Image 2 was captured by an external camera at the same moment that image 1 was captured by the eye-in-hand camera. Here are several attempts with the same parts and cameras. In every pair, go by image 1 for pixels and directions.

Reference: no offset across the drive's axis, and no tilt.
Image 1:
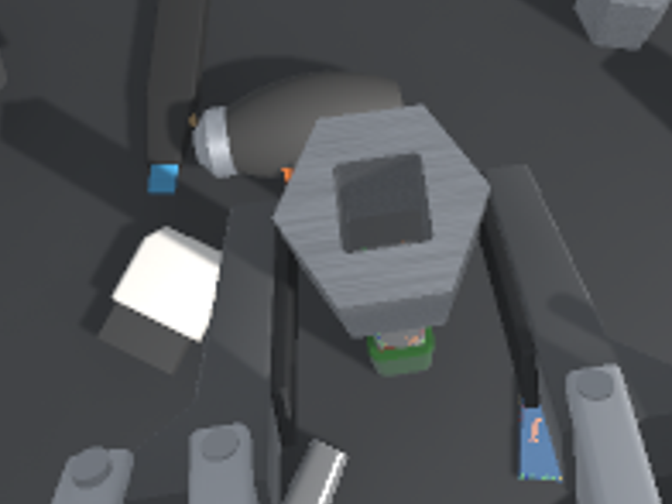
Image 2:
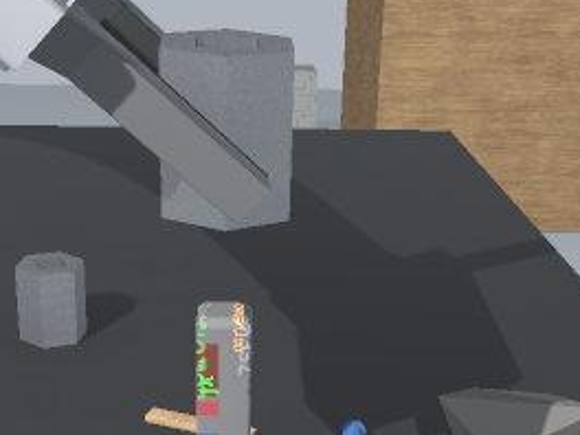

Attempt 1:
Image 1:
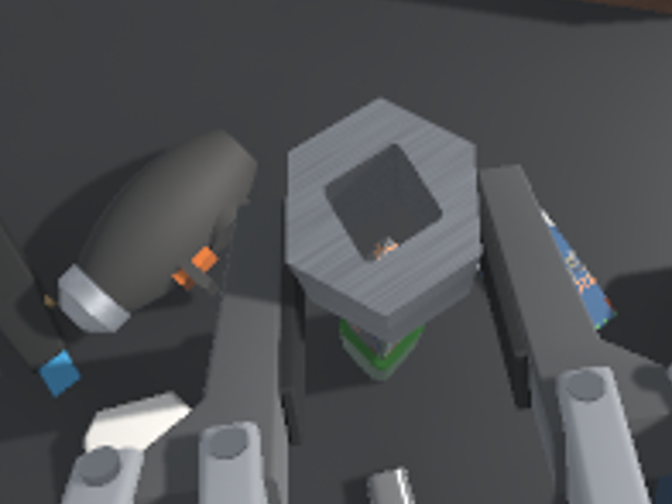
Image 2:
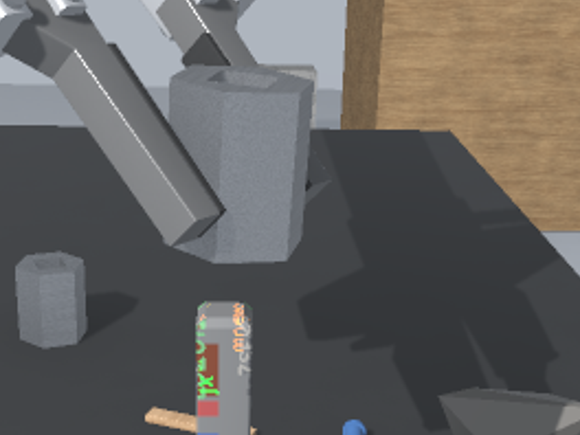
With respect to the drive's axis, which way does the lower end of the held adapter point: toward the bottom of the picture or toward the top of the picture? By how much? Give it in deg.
Down, 0.9°
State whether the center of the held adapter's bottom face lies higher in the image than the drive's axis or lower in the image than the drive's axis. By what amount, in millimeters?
Higher, 3 mm
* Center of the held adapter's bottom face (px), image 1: (388, 250)
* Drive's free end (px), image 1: (387, 281)
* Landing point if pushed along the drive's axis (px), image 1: (387, 266)

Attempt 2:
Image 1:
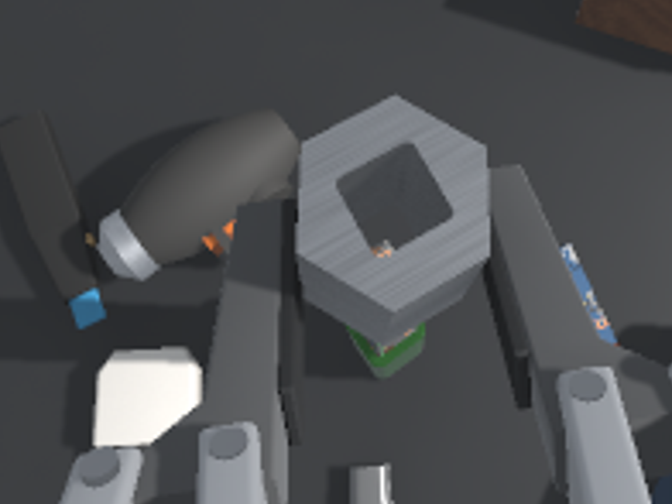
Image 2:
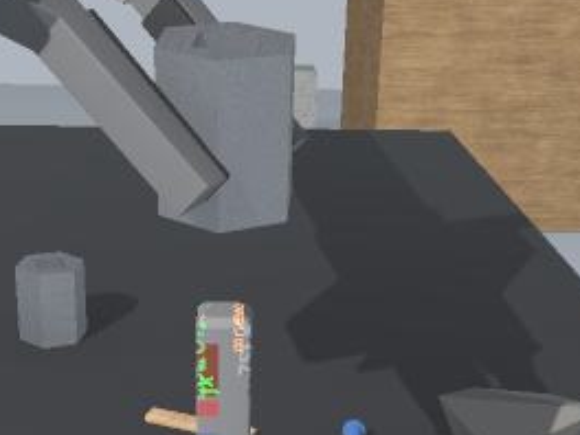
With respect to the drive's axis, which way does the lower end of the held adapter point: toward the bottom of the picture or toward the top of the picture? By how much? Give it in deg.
Down, 2.2°
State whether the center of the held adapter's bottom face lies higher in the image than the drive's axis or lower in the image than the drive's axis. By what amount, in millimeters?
Higher, 1 mm
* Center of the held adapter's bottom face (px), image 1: (382, 252)
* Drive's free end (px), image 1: (377, 281)
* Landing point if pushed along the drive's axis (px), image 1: (385, 275)
